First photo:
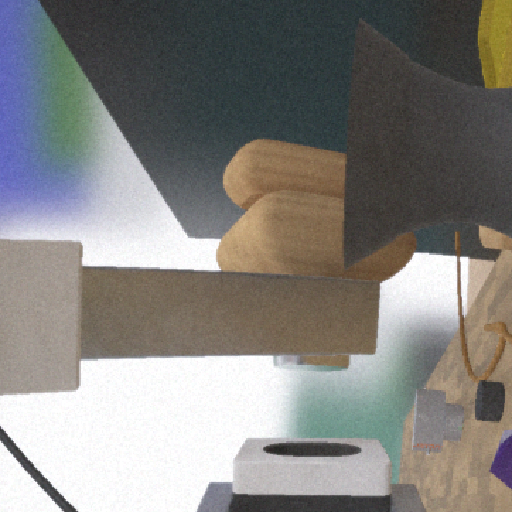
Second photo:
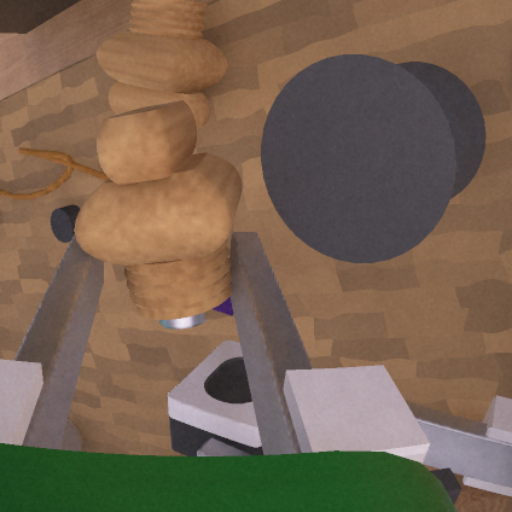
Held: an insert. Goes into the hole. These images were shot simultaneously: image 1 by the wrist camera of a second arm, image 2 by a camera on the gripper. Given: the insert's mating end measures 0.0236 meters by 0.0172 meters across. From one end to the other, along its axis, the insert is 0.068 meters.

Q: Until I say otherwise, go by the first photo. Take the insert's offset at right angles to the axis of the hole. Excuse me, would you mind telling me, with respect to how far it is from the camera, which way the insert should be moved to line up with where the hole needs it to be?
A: Nearer the camera

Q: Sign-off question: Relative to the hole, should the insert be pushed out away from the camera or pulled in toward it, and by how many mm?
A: In toward the camera, 19.6 mm

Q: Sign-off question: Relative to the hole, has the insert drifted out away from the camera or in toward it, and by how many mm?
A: Out away from the camera, 19.6 mm

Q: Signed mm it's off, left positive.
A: 0.7 mm

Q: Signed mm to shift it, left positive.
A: -0.7 mm

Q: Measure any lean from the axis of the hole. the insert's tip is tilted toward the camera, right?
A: yes
